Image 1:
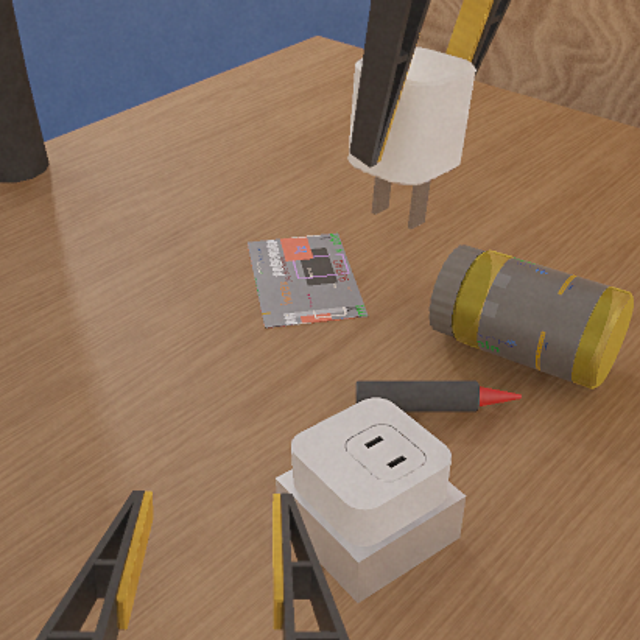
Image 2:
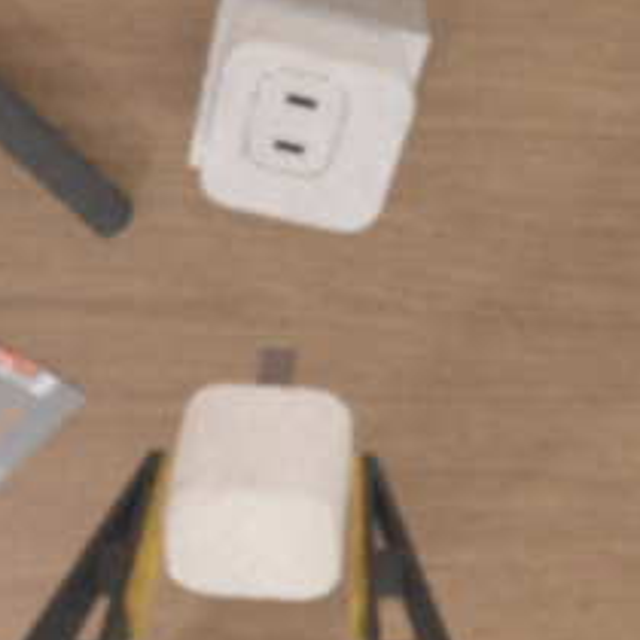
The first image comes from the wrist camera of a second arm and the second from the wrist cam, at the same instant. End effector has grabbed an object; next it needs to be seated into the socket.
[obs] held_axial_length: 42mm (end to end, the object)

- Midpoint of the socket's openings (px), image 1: [385, 451]
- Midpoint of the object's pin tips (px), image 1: [397, 218]
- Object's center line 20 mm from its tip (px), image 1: [406, 148]
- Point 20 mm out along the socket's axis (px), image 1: [387, 409]
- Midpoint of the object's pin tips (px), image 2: [280, 376]
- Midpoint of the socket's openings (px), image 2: [295, 124]
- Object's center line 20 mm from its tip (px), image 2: [268, 453]
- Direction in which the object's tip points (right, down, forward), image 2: [0.01, -0.66, 0.75]
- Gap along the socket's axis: 90 mm
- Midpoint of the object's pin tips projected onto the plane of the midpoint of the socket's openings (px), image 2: [285, 128]
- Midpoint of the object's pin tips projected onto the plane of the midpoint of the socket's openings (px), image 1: [387, 446]

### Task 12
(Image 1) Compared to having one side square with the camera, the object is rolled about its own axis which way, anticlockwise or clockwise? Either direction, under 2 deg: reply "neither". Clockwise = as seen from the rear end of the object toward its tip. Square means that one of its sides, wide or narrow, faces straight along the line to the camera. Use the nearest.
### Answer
Clockwise

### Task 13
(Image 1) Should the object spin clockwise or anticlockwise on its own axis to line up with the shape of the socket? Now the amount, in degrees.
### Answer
13 deg clockwise

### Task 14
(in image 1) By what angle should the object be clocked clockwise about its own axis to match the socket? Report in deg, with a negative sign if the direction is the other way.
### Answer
13

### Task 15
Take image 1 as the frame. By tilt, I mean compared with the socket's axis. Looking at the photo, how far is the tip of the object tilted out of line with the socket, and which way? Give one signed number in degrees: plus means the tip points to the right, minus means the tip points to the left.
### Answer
-4°

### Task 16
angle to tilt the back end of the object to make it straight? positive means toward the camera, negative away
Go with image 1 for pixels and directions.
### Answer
+4°

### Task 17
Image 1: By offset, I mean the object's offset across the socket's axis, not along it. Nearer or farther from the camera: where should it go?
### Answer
nearer

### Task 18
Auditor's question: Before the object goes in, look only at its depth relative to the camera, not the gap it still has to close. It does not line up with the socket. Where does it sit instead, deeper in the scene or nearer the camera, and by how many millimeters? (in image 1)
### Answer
Deeper in the scene, 3 mm
